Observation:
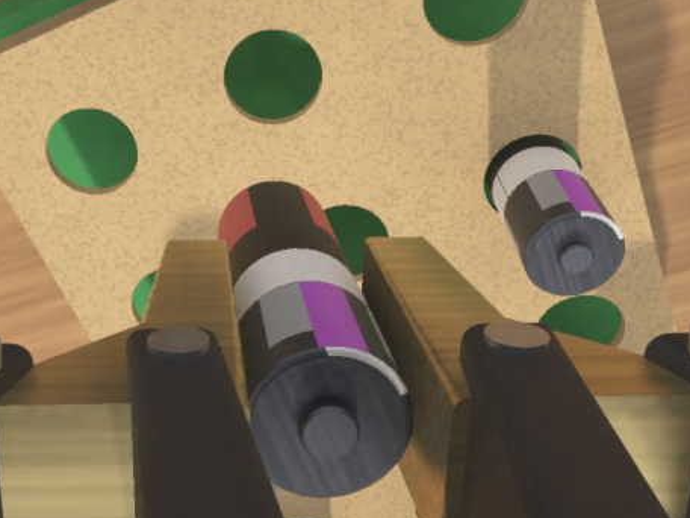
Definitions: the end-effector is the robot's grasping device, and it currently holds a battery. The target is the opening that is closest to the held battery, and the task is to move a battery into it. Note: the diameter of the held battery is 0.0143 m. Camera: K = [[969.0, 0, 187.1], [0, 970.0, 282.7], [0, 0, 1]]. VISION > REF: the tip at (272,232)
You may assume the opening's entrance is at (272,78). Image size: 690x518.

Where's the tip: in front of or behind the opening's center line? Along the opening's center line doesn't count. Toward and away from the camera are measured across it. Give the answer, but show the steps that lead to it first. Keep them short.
Tip at (272,232), opening at (272,78)
Gap along the axis ≈ 42.1 mm
Pushed straight in, it lands at (271,114)
Its miss has a component of 36.0 px away from the viewer
Scale that way ≈ 5.78 px/mm
Offset = 36.0 / 5.78 = 6.2 mm
=> behind
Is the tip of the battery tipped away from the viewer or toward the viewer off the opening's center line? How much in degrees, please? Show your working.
If it were straight, the battery would be seen about 28° from end-on
It's seen about 19° from end-on
Its rear end leans 28 - 19 = 9° toward the viewer, so its tip points away from the viewer
=> 9 degrees away
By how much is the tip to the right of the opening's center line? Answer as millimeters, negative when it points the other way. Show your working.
Tip at (272,232), opening at (272,78)
Gap along the axis ≈ 42.1 mm
Pushed straight in, it lands at (271,114)
Its miss has a component of 1.4 px to the left
Scale that way ≈ 6.06 px/mm
Offset = 1.4 / 6.06 = 0.2 mm
=> -0.2
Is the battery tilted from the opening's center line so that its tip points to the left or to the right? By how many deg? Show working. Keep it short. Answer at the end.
Tip at (272,232)
50 mm back along its center line: (327,427)
If it were straight, that would be at (274,506)
The difference has a component of 53.2 px to the right
At about 11.96 px/mm, that's 53.2 / 11.96 = 4.4 mm
Its rear end leans asin(4.4 / 50) = 5° that way, so its tip points to the left
=> 5 degrees left
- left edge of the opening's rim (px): (223,79)
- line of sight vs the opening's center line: 19 degrees
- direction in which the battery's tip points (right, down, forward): [-0.01, -0.37, 0.93]
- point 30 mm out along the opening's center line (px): (273,151)
